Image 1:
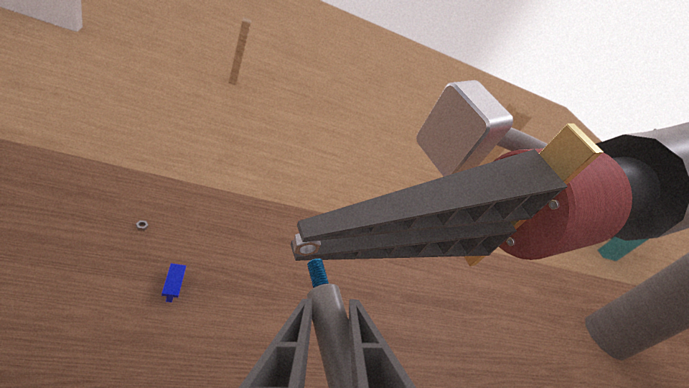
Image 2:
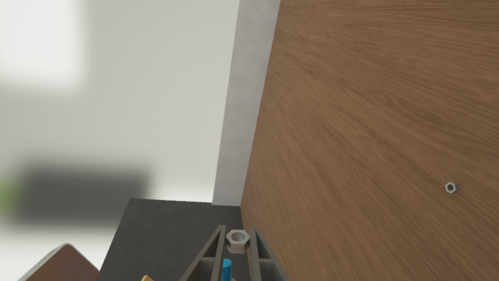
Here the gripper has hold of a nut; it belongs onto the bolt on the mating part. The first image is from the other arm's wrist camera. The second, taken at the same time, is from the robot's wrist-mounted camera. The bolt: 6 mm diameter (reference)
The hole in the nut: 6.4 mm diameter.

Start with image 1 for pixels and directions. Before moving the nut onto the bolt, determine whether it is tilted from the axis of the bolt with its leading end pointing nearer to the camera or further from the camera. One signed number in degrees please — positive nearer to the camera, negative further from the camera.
2

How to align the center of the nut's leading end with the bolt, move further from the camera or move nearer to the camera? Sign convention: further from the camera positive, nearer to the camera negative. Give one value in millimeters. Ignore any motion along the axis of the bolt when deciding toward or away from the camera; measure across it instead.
-4.9

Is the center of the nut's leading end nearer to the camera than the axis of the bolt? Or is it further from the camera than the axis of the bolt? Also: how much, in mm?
further, 4.9 mm

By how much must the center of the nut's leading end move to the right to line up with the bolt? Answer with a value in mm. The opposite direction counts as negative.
1.3

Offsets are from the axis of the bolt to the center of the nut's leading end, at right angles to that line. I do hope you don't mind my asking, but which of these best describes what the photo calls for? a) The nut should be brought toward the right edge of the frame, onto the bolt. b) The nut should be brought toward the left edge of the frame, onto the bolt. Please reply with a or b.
a
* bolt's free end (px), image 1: (314, 262)
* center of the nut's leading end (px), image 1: (307, 249)
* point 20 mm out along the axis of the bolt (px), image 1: (302, 218)
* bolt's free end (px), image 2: (225, 262)
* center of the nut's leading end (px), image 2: (237, 246)
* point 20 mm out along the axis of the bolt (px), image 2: (226, 222)
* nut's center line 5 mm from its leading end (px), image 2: (237, 236)
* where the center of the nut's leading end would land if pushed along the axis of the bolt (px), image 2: (236, 263)
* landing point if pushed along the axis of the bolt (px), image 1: (312, 268)

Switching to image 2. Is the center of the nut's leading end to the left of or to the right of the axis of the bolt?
right

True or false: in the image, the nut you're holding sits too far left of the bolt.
False
